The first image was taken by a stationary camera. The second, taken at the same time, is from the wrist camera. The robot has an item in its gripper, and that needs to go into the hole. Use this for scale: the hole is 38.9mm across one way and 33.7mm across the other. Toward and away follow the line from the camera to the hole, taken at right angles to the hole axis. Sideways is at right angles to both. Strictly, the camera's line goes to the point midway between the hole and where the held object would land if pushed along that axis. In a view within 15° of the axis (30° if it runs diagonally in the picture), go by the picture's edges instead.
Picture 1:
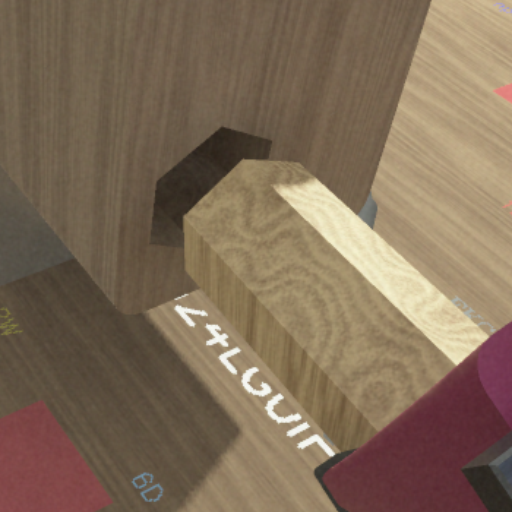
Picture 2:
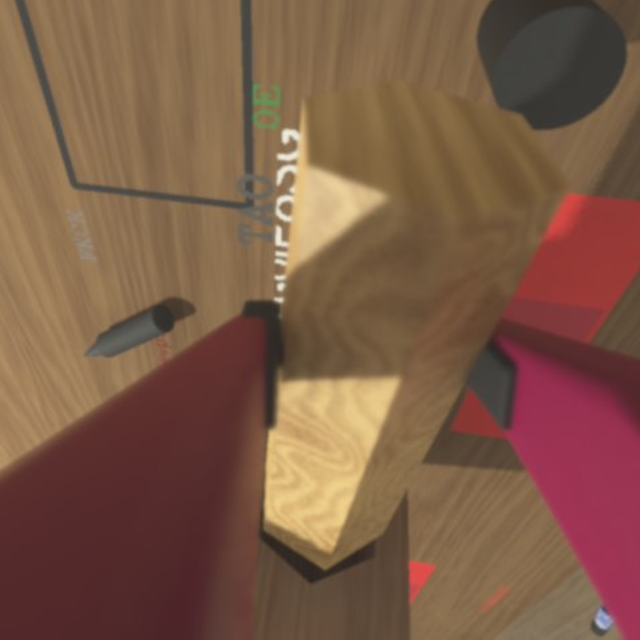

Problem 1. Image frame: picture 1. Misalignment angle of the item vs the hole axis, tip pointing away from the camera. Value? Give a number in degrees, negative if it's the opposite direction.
1

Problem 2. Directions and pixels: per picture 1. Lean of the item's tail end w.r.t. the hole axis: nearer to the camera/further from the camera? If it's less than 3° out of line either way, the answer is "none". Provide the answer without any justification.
none

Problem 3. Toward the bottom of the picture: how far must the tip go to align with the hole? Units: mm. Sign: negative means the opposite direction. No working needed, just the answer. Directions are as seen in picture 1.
1

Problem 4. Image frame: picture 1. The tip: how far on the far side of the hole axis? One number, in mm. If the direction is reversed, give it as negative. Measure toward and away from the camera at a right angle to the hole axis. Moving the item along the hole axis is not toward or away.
-1

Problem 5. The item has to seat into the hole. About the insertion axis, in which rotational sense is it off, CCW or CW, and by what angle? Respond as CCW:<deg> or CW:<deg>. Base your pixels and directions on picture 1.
CCW:9

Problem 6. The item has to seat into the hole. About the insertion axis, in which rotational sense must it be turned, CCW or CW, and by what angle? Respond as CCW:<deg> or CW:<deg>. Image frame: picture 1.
CW:9
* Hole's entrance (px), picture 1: (210, 192)
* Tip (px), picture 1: (241, 216)
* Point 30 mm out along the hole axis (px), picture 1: (288, 268)
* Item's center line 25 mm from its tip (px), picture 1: (306, 285)
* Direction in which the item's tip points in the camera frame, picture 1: [-0.48, -0.63, 0.60]
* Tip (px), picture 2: (321, 497)
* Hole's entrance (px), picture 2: (318, 510)
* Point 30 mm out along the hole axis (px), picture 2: (329, 460)
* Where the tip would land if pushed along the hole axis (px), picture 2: (318, 514)
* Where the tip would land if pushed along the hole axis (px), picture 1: (211, 188)

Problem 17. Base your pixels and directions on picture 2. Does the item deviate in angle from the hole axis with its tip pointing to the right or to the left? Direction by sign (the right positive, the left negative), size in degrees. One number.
-2

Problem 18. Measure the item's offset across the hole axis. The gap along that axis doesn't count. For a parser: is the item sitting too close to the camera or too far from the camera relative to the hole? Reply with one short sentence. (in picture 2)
It is too close to the camera.

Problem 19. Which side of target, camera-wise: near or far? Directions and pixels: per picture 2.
Near.
